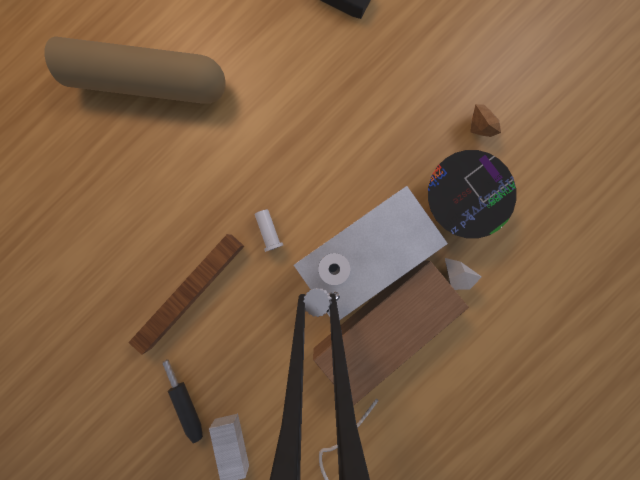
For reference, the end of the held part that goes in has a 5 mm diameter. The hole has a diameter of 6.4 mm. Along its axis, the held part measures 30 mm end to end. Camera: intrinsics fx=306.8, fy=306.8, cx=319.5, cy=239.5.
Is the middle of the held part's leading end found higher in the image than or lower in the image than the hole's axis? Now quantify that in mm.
Lower, 13 mm
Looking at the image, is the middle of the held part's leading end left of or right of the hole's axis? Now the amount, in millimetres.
0 mm
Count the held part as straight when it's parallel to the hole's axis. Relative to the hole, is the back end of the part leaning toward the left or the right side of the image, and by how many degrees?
Toward the left side, 19.2 degrees
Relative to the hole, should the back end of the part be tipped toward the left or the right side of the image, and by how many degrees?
Toward the right side, 19.2 degrees
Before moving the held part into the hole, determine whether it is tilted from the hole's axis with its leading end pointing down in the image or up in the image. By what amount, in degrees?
Down, 3.7 degrees
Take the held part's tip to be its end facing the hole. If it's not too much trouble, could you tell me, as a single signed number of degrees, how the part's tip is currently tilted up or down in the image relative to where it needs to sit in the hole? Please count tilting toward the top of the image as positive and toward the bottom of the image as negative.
-3.7°
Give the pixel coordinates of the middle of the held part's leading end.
(335, 296)
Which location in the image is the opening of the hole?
(334, 269)
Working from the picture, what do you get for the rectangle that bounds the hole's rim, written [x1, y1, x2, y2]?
[328, 263, 340, 274]
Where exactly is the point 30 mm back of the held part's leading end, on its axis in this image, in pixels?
(316, 302)
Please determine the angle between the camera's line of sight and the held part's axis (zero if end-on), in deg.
16.6 degrees
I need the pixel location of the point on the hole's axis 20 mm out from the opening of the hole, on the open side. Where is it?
(336, 272)
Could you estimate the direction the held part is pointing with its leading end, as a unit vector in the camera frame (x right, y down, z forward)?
[0.32, 0.08, 0.94]
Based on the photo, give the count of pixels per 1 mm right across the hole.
1.8
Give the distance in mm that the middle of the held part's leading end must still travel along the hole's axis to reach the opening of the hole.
Can't tell exactly from nearly end-on: probably 1 to 19 mm. A look from the side would help.
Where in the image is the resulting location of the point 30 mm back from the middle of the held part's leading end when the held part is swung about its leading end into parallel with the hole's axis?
(339, 308)
